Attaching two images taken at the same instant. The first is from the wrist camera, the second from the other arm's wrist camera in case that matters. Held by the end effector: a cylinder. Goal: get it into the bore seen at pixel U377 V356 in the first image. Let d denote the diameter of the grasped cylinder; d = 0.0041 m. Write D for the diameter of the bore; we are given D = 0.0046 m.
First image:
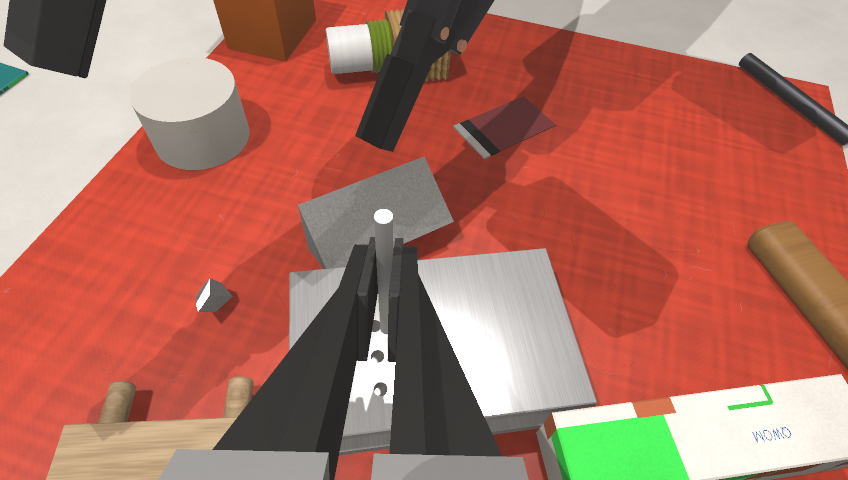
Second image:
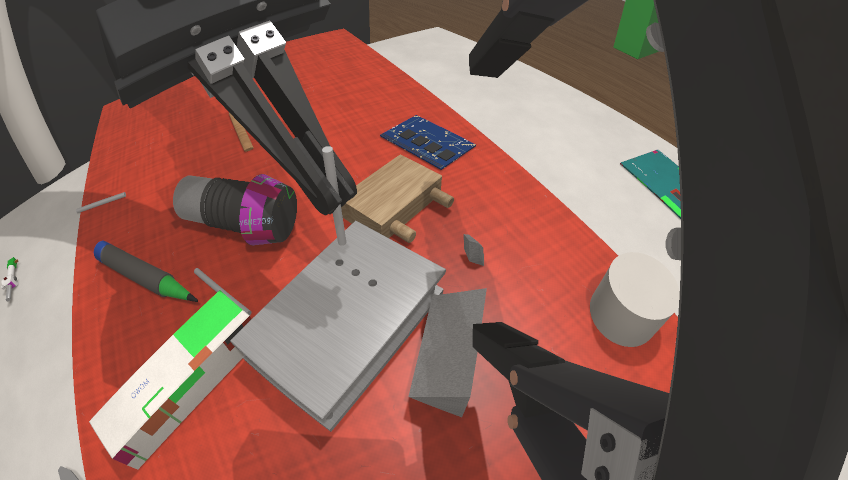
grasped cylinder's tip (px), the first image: [387, 328]
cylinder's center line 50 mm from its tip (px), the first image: [383, 228]
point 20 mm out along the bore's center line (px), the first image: [375, 330]
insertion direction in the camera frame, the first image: [-0.04, 0.58, 0.81]
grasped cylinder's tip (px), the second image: [342, 242]
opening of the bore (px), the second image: [355, 272]
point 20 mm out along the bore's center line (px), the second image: [351, 248]
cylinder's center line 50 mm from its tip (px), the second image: [328, 158]
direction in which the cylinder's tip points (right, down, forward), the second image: [-0.03, 0.66, 0.75]
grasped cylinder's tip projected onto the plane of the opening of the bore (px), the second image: [348, 274]
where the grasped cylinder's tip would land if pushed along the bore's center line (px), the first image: [388, 361]
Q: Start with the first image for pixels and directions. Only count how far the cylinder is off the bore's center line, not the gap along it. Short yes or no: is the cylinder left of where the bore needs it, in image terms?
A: No
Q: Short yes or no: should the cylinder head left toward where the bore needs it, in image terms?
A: Yes
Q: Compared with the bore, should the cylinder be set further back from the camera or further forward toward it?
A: Further back
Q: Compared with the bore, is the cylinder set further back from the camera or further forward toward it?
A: Further forward
